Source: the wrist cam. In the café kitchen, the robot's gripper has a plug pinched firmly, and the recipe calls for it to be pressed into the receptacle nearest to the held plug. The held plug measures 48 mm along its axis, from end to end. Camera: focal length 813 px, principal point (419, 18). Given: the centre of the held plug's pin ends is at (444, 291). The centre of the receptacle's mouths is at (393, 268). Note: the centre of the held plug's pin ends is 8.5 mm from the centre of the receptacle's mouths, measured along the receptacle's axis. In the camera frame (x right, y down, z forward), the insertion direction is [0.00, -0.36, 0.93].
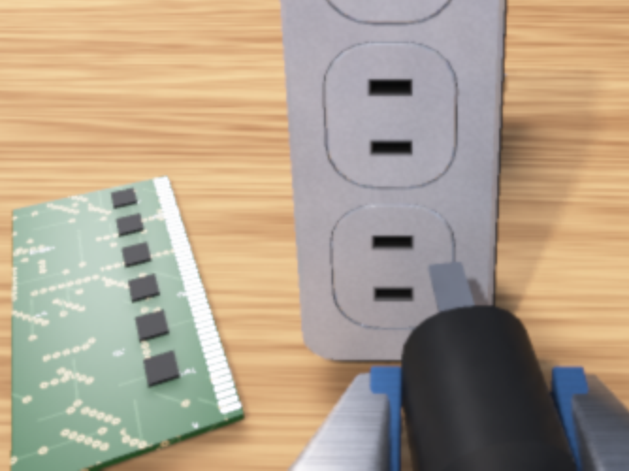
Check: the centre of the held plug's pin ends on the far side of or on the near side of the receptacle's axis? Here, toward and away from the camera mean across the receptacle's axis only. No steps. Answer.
Near side

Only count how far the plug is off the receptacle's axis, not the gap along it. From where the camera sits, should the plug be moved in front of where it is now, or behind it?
behind

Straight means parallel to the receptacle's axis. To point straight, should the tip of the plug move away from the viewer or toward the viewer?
away

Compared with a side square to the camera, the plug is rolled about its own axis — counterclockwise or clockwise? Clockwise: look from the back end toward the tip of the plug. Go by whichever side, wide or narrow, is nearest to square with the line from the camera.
Clockwise

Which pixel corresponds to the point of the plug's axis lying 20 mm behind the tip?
(465, 373)

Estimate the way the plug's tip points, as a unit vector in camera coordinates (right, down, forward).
[-0.15, -0.39, 0.91]

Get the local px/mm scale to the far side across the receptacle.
4.1

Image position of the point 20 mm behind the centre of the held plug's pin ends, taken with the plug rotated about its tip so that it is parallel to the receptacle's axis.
(447, 371)

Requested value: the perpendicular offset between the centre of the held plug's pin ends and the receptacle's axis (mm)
10.2
